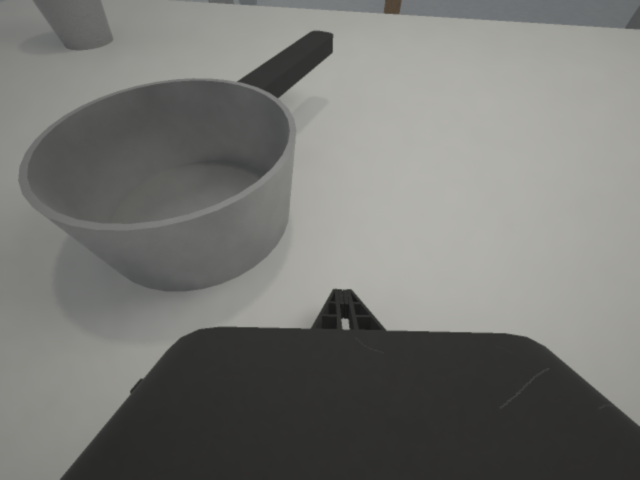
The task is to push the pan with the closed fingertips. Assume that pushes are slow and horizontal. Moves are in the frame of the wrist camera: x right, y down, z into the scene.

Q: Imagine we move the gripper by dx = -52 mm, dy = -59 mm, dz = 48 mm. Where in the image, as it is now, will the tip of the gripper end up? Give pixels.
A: (258, 194)

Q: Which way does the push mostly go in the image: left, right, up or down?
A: up

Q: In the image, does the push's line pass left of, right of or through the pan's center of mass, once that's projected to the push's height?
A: Right of it

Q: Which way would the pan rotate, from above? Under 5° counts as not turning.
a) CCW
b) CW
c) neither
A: a

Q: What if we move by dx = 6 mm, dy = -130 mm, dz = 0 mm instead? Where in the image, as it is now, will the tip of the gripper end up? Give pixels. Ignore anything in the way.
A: (353, 39)

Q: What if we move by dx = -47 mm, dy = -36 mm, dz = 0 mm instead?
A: (248, 225)
